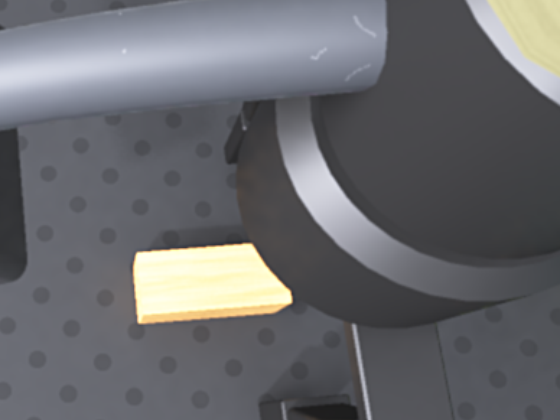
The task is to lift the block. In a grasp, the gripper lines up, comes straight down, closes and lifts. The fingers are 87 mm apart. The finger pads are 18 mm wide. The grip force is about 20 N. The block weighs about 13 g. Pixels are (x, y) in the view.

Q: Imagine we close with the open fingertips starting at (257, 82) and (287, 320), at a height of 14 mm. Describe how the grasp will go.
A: It slips out as the fingers close.
